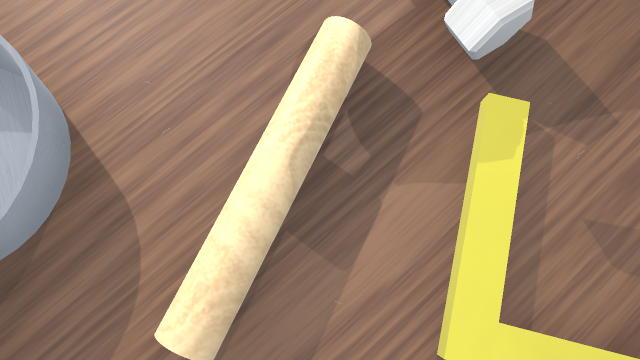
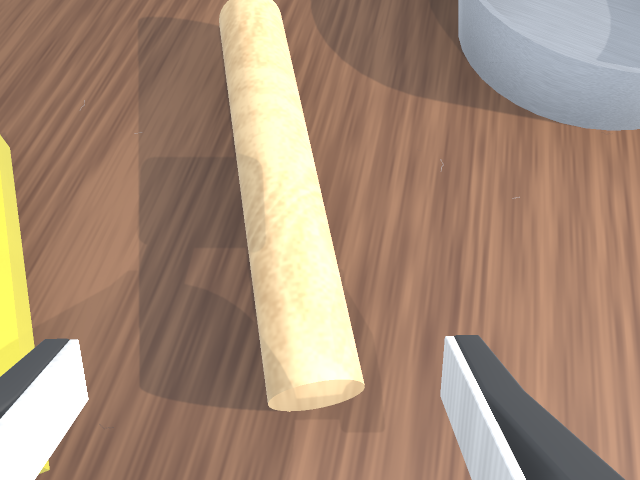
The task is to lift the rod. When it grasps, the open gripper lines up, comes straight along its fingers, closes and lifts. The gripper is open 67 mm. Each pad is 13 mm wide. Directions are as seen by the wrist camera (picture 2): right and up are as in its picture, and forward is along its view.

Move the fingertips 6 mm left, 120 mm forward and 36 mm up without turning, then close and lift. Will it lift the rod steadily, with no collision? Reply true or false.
true

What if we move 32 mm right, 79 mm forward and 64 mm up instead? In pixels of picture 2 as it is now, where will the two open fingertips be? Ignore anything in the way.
[283, 120] and [482, 119]

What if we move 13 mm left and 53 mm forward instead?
[121, 324] and [354, 322]

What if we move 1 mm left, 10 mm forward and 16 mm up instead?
[100, 279] and [424, 277]

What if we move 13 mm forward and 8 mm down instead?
[111, 393] and [428, 390]

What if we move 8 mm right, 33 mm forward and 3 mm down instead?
[174, 348] and [442, 345]

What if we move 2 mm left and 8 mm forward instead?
[89, 359] and [420, 356]

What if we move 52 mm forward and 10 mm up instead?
[165, 291] and [400, 289]
